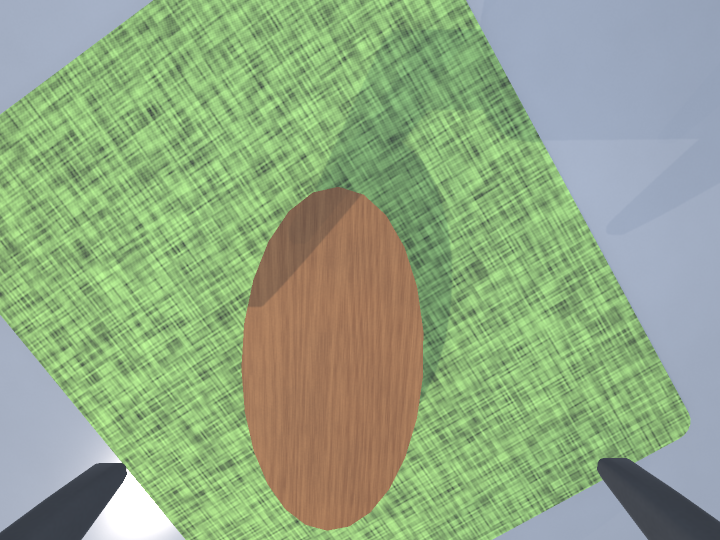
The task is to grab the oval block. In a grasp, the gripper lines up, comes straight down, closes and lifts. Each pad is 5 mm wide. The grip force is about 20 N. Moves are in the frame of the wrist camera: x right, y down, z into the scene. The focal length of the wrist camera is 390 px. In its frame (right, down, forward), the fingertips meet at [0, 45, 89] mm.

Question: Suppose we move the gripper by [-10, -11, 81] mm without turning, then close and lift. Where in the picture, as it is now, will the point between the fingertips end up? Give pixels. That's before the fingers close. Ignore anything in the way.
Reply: [337, 348]

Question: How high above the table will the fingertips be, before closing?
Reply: 12 mm

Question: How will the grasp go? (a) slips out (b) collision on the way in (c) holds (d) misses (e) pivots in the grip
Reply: c

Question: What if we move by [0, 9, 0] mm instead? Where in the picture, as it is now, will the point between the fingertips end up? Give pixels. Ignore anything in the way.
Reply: [361, 505]

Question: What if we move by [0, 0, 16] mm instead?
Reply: [361, 437]

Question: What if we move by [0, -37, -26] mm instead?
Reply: [364, 319]

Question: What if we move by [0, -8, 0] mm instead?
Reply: [361, 434]

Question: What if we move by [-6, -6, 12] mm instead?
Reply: [340, 420]

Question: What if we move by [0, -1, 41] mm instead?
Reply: [361, 402]
